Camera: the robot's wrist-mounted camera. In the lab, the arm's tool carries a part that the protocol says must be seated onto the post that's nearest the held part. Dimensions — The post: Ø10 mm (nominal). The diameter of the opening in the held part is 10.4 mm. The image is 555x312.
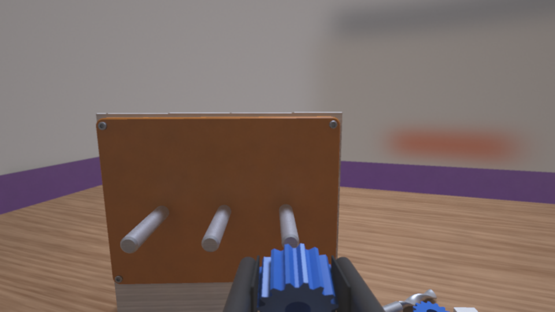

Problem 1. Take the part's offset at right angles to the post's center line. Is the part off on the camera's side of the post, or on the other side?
the camera's side
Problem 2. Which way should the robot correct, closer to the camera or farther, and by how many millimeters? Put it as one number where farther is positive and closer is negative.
+2.5 mm
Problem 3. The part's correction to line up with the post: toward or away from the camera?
Away
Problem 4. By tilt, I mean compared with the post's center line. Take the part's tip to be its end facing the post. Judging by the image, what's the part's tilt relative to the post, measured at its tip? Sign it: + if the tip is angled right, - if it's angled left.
4°
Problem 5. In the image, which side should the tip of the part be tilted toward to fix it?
Left
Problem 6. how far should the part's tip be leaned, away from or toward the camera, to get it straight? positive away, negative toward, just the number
+18°
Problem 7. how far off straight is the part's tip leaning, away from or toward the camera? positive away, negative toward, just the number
-18°
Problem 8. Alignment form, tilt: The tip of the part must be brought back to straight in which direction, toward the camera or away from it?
The tip must be brought back 18° away from the camera.
